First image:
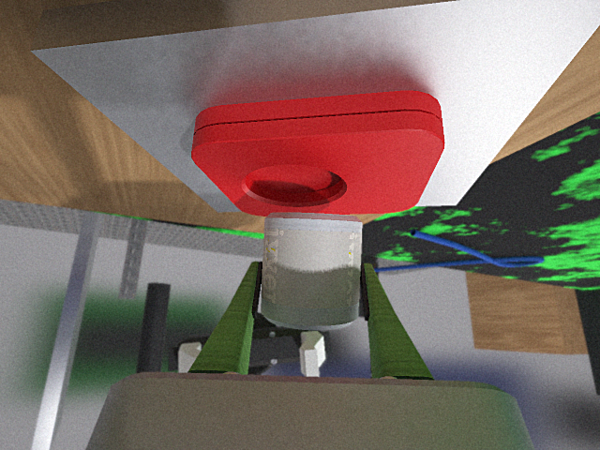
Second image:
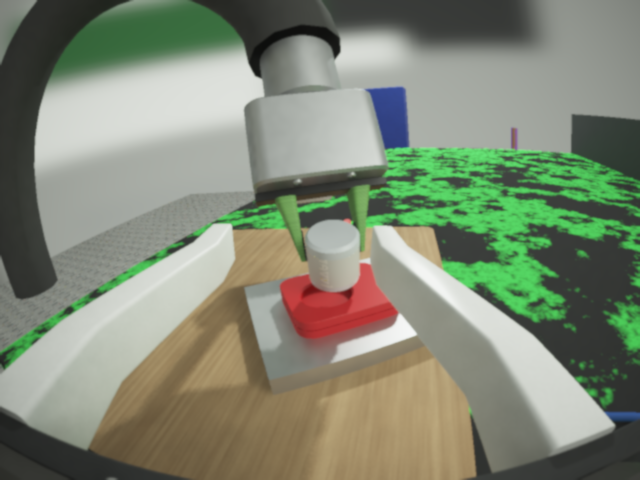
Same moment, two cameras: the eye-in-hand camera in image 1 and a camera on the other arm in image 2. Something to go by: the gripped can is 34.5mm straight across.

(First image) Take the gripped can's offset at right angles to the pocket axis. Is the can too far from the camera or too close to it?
Too close to the camera, by 2.1 mm.
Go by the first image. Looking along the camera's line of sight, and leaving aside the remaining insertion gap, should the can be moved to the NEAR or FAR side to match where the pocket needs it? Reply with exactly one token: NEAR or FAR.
FAR
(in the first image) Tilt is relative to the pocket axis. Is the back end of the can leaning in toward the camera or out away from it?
away
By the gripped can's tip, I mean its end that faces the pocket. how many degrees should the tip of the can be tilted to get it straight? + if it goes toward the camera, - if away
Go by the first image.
-16°
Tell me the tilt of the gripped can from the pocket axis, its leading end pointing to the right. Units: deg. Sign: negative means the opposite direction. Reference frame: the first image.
1
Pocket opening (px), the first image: (294, 188)
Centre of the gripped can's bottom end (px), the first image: (313, 215)
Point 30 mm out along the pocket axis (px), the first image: (291, 269)
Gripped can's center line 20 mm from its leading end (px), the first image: (310, 271)
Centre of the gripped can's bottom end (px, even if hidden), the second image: (334, 275)
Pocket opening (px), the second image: (326, 292)
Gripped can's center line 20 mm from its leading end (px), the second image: (333, 253)
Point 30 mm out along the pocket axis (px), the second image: (322, 253)
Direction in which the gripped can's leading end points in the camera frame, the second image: [0.07, 0.79, 0.60]
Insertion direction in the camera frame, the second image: [0.10, 0.93, 0.35]
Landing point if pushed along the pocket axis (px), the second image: (335, 289)
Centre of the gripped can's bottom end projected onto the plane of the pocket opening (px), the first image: (313, 187)
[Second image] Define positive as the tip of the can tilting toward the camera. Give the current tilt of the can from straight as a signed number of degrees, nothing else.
-16
